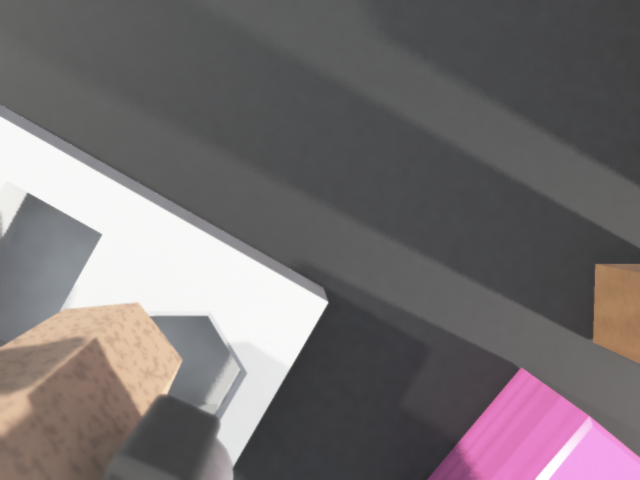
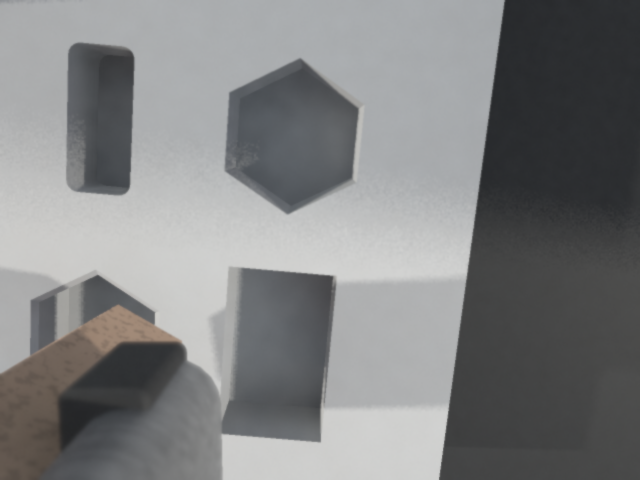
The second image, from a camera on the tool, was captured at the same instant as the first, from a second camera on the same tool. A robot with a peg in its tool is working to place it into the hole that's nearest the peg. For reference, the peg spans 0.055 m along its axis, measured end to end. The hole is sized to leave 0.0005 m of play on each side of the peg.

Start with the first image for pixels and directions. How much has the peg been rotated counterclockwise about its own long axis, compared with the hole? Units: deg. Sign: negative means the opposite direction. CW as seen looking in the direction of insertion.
5

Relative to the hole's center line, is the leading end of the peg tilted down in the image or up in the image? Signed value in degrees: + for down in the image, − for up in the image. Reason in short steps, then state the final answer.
Leading end at (110, 366)
30 mm back along its center line: (15, 466)
If it were straight, that would be at (16, 447)
The difference has a component of 18.6 px down in the image
At about 9.45 px/mm, that's 18.6 / 9.45 = 2.0 mm
Its tail end leans asin(2.0 / 30) = 4° that way, so its leading end points up in the image
Final answer: -4

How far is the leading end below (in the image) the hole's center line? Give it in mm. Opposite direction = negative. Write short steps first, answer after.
Leading end at (110, 366), hole at (174, 373)
Gap along the axis ≈ 11.9 mm
Pushed straight in, it lands at (132, 347)
Its miss has a component of 26.8 px up in the image
Scale that way ≈ 5.58 px/mm
Offset = 26.8 / 5.58 = 4.8 mm
Final answer: -4.8

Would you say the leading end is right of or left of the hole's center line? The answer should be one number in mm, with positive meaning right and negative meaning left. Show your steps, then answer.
Leading end at (110, 366), hole at (174, 373)
Gap along the axis ≈ 11.9 mm
Pushed straight in, it lands at (132, 347)
Its miss has a component of 41.5 px left
Scale that way ≈ 5.7 px/mm
Offset = 41.5 / 5.7 = 7.3 mm
Final answer: -7.3

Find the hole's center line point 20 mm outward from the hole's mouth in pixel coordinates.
(144, 415)

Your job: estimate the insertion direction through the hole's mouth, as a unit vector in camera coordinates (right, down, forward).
[-0.03, -0.06, 1.00]

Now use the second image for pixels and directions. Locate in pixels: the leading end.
(120, 375)

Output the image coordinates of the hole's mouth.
(94, 341)

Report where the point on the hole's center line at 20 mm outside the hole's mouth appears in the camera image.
(40, 389)

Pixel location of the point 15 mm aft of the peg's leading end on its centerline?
(78, 415)

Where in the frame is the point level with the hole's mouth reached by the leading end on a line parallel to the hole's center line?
(143, 348)

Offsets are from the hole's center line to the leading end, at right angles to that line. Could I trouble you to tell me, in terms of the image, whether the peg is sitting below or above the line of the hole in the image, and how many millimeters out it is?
Below, 1.3 mm

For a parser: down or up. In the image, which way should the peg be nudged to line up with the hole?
up
